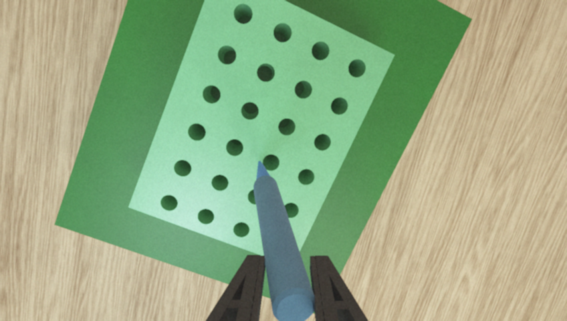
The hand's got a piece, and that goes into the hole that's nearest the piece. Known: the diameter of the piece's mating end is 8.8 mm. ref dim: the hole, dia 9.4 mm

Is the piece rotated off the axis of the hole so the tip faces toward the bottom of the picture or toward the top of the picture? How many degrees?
5° up

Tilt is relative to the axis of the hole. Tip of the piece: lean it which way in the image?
Right

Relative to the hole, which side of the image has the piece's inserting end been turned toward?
Left

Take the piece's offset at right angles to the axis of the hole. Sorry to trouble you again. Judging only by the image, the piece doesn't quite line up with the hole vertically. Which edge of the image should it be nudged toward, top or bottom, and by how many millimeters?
Bottom, 1 mm

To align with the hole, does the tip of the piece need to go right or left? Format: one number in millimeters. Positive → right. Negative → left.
6
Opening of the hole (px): (271, 162)
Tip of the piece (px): (259, 162)
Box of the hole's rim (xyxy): [262, 154, 279, 170]
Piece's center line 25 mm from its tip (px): (263, 179)
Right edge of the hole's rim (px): (279, 162)
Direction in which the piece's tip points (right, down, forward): [-0.14, -0.32, 0.94]
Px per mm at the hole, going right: 1.8

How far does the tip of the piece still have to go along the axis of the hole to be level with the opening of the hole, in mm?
Hard to tell from nearly end-on: roughly 0 to 15 mm. A look from the side would help.
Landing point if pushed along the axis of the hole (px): (259, 161)
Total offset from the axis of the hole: 6 mm
